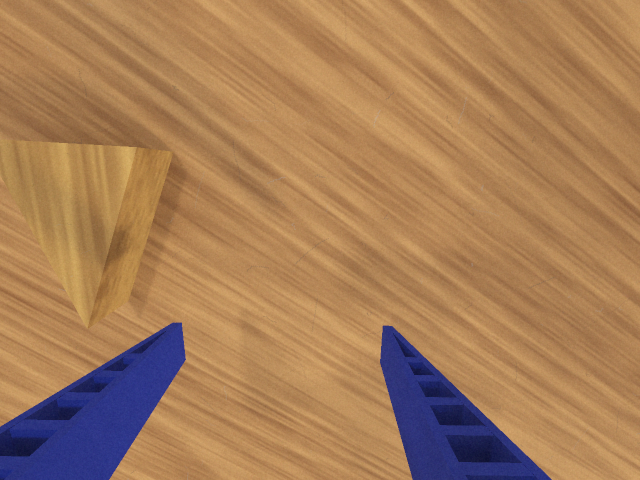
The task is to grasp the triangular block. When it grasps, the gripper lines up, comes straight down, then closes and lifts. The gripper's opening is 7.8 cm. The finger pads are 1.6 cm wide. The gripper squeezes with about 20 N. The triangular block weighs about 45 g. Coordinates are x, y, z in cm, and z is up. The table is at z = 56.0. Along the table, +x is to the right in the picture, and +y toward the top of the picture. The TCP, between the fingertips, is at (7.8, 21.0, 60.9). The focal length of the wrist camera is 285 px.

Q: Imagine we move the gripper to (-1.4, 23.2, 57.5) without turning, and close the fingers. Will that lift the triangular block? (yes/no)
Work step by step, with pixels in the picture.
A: Open fingertips: (24, 261) and (182, 264)
Their height above the table: 1.5 cm
Way in: clear.
The fingers overlap it by 1.5 cm from their tips.
Width at the pads: 2.6 cm
Once gripped, the pads press on it about 20° from head-on.
Weight: about 45 g
Center of mass: (95, 207), 2.7 cm horizontally from the middle of where it's gripped
The pads can hold that.
Answer: yes
